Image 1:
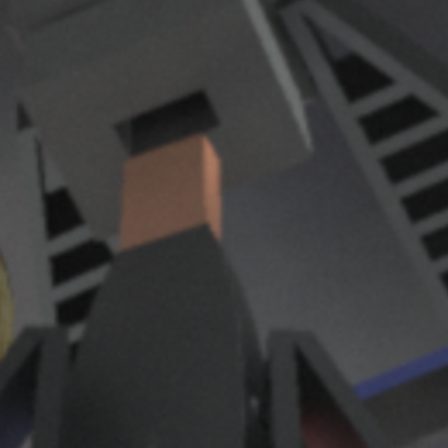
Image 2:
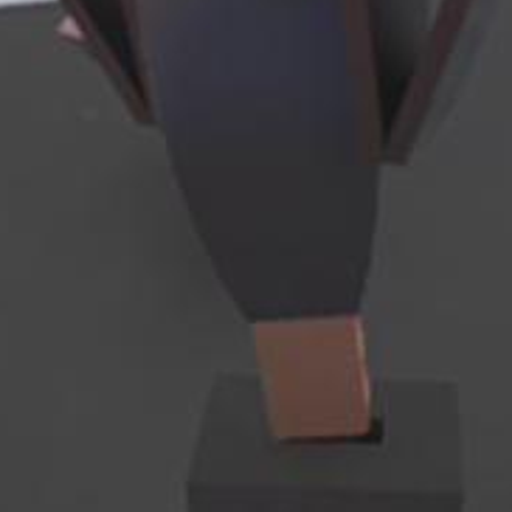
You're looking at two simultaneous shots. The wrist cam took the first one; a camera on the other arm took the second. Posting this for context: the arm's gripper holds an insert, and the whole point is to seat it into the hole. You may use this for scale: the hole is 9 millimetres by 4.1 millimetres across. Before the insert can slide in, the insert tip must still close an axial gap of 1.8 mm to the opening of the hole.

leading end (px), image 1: (171, 156)
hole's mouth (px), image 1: (166, 125)
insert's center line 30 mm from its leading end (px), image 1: (166, 414)
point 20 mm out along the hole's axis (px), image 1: (171, 238)
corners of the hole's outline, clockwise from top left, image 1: (111, 124), (203, 87), (221, 125), (130, 161)
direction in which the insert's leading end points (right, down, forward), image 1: [0.01, -0.61, 0.80]
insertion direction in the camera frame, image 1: [-0.03, -0.43, 0.90]
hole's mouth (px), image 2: (330, 429)
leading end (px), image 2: (322, 425)
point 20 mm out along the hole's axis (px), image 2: (332, 208)
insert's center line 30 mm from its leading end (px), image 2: (270, 95)
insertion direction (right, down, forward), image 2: [-0.01, 0.88, 0.47]
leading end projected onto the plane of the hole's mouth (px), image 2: (322, 443)
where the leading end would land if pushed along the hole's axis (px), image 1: (171, 147)
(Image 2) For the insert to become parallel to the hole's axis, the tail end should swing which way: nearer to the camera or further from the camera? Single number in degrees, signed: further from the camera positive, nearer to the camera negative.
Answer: 10
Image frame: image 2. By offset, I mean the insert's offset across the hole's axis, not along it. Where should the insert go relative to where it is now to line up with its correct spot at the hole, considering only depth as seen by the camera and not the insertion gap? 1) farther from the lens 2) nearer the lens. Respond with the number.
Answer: 1
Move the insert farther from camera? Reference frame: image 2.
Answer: Yes
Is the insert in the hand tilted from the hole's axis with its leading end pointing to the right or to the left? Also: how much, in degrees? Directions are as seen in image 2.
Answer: right, 7°
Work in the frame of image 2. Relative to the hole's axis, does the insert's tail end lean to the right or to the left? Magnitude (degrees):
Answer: left, 7°
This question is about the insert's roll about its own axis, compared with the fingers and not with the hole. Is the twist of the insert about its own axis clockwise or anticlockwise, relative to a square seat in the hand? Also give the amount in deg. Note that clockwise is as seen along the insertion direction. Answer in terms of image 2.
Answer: anticlockwise, 25°
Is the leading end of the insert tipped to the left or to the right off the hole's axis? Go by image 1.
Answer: right
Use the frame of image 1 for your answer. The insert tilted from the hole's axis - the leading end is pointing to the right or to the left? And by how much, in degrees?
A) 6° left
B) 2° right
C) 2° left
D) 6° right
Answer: B
